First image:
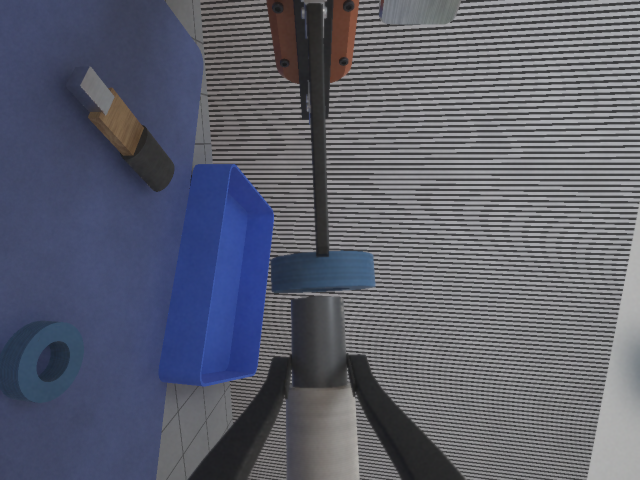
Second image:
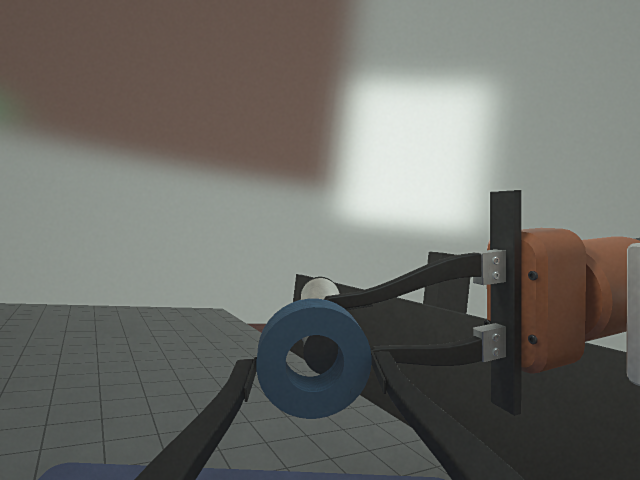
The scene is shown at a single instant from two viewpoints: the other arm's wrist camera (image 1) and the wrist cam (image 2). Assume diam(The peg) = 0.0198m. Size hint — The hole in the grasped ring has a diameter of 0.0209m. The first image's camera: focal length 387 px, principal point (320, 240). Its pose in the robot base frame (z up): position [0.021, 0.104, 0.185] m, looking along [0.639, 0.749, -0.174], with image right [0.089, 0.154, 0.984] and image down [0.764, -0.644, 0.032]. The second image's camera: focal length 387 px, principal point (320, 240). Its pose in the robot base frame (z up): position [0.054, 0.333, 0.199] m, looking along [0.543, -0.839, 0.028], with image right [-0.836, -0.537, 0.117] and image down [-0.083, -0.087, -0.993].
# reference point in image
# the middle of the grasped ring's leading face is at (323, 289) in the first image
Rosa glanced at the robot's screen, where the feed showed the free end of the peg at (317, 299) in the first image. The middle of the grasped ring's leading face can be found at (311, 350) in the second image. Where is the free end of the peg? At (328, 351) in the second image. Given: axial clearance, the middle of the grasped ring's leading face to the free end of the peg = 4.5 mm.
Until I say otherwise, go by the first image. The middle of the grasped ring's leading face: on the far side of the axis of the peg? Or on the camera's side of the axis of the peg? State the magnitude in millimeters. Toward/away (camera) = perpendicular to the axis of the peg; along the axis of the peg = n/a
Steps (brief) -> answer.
The first image: leading end at (323, 289), peg at (317, 299)
The second image: leading end at (311, 350), peg at (328, 351)
Let g be the gap along the axis, d the offset away from the first image's camera, and s the offset to the right in the first image
s ≈ 2.5 mm
In the first image it looks 3.8 mm out along the axis: 0.99 g - 0.11 d = 3.8
In the second image it looks -6.3 mm across the axis (right is positive): -0.99 d + 0.11 s = -6.3
Solving: g = 4.6 mm, d = 6.6 mm
Answer: far side, 6.6 mm
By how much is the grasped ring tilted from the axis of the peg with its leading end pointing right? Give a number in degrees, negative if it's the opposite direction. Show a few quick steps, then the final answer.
Leading end at (323, 289)
10 mm back along its center line: (322, 264)
If it were straight, that would be at (322, 265)
The difference has a component of 0.4 px left
At about 2.49 px/mm, that's 0.4 / 2.49 = 0.2 mm
Its tail end leans asin(0.2 / 10) = 1° that way, so its leading end points right
Answer: 1
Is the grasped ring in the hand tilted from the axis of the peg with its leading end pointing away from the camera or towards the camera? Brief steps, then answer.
Leading end at (323, 289)
10 mm back along its center line: (322, 264)
If it were straight, that would be at (322, 265)
The difference has a component of 0.4 px towards the camera
At about 0.49 px/mm, that's 0.4 / 0.49 = 0.8 mm
Its tail end leans asin(0.8 / 10) = 5° that way, so its leading end points away from the camera
Answer: away
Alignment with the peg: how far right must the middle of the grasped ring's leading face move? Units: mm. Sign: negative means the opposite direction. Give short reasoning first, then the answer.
Leading end at (323, 289), peg at (317, 299)
Gap along the axis ≈ 4.5 mm
Pushed straight on, it lands at (323, 301)
Its miss has a component of 6.6 px right
Scale that way ≈ 2.6 px/mm
Offset = 6.6 / 2.6 = 2.5 mm
Answer: -2.5
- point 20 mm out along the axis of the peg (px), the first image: (315, 248)
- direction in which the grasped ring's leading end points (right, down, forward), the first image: [0.05, 0.98, -0.17]
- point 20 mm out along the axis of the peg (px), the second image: (331, 373)
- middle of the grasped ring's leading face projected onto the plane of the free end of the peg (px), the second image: (311, 346)
